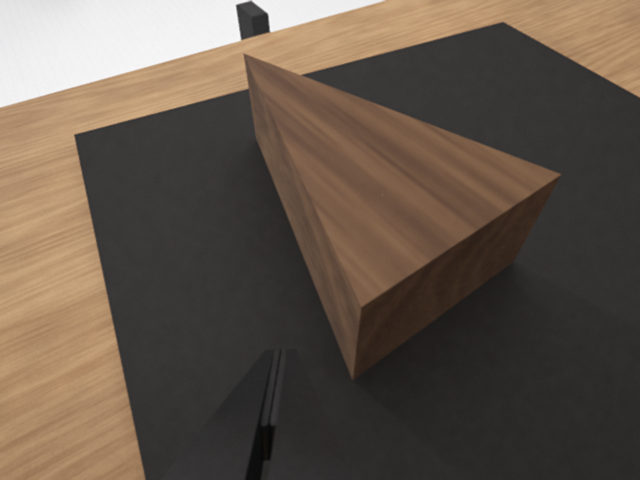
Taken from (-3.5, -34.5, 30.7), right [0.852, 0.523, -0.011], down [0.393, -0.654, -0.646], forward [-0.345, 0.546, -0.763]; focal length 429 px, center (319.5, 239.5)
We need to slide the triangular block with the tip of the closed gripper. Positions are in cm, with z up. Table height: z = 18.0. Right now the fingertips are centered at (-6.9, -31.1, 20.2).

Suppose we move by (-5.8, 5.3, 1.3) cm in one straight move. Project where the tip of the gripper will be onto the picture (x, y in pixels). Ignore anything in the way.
(229, 141)

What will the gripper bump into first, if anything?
Nothing

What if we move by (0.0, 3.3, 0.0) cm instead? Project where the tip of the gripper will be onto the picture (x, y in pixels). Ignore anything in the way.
(345, 271)
